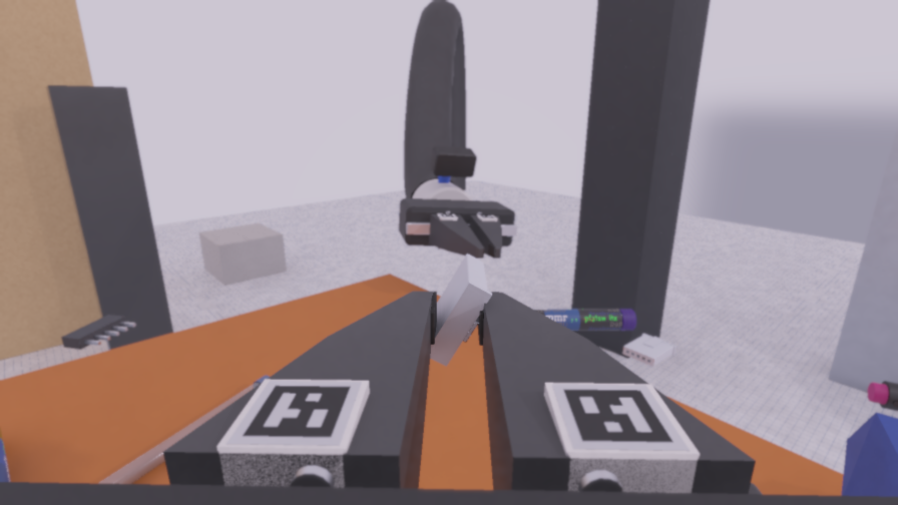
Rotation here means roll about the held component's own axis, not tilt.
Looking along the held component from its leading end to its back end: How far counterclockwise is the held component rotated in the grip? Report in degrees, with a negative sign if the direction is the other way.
+29

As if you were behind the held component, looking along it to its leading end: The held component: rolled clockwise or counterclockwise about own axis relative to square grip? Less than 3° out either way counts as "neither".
clockwise

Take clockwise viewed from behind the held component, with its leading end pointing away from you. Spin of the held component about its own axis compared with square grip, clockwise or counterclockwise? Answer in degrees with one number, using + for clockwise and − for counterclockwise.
+29

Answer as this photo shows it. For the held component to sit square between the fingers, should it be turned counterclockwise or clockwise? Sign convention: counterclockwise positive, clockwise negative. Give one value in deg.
+29
